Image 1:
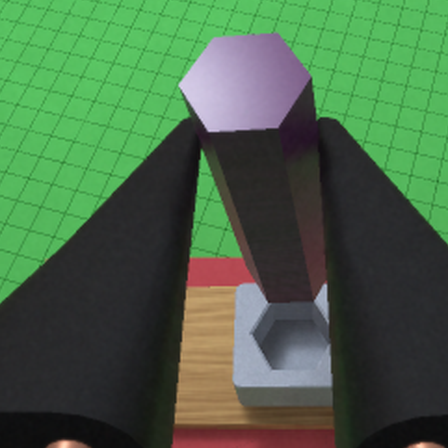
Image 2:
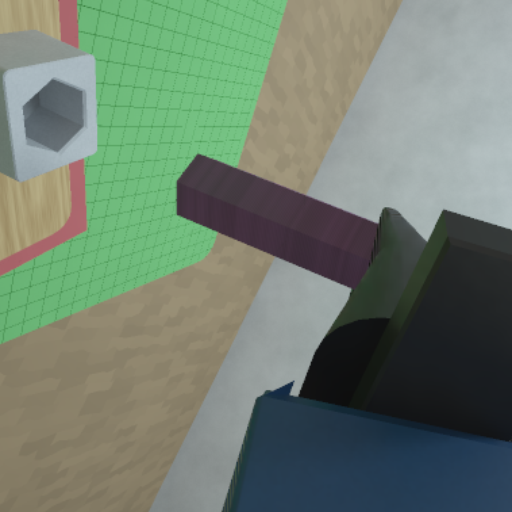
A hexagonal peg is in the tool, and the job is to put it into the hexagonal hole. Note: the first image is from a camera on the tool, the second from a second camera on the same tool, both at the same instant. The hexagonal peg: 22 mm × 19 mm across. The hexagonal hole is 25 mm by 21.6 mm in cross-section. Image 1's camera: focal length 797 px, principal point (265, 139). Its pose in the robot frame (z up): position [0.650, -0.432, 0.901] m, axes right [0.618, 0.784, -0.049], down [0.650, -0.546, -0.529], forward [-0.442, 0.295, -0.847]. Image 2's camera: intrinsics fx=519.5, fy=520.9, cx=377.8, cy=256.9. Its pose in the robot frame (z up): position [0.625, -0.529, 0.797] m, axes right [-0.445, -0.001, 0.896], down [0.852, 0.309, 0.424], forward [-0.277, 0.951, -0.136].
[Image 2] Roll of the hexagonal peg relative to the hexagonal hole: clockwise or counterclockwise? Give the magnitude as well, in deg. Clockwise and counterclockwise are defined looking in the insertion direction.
0 degrees

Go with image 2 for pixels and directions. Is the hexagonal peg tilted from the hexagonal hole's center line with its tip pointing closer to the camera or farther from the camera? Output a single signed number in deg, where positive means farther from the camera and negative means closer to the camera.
+3
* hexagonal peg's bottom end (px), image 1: (290, 265)
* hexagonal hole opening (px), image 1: (293, 333)
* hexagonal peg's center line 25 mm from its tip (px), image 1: (279, 221)
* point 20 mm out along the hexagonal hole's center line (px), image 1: (291, 310)
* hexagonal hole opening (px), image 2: (57, 118)
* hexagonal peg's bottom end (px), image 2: (197, 186)
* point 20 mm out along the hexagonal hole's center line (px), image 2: (109, 143)
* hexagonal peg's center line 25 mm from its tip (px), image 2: (269, 215)
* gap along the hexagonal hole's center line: 52 mm
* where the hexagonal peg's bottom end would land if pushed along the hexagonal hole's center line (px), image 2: (57, 119)
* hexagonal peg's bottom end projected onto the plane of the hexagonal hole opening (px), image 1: (294, 333)

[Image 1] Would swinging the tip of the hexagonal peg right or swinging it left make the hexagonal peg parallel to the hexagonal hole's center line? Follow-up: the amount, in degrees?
4 degrees left

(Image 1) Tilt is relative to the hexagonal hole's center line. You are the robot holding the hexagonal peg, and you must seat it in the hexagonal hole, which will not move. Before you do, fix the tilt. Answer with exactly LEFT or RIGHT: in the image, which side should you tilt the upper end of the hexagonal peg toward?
RIGHT
